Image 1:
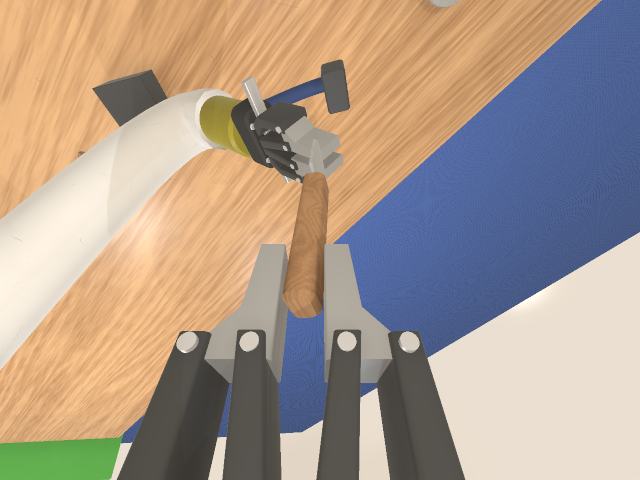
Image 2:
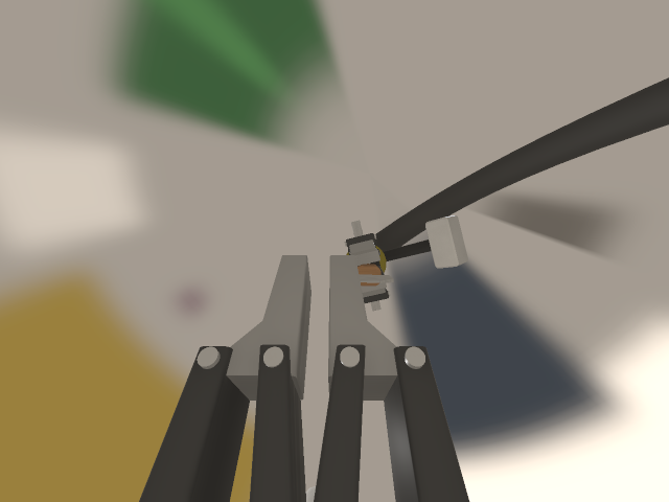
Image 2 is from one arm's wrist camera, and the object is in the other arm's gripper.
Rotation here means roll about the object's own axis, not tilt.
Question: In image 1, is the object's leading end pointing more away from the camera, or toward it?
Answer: Away

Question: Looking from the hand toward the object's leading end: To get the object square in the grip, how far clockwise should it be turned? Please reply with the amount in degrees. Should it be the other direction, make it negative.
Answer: 13.8

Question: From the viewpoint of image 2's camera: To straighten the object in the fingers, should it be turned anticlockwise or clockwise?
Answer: Anticlockwise

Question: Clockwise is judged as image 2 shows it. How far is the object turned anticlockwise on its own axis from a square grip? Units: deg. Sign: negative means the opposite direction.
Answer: -13.8
